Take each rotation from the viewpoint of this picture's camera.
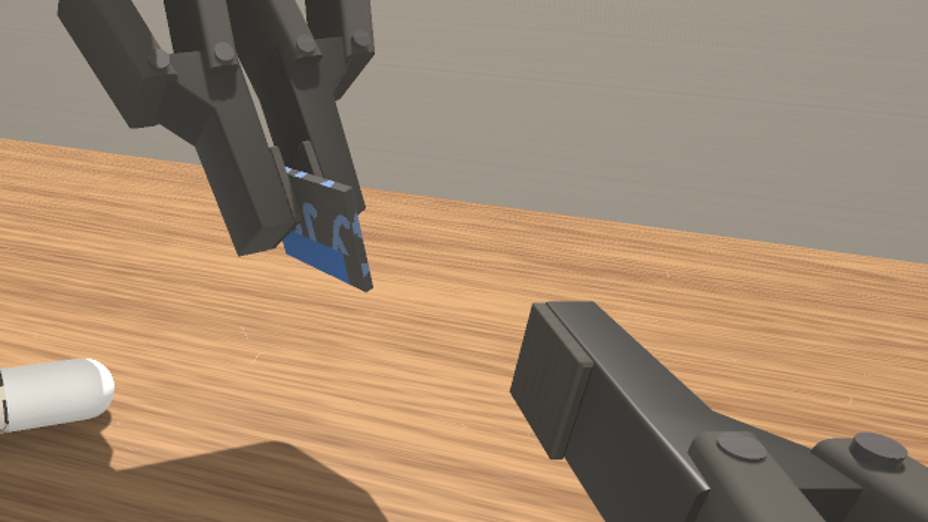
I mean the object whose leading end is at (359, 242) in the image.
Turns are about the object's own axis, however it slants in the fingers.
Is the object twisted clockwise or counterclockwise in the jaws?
Counterclockwise
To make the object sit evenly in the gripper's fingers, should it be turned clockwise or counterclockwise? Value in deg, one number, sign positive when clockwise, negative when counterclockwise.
16
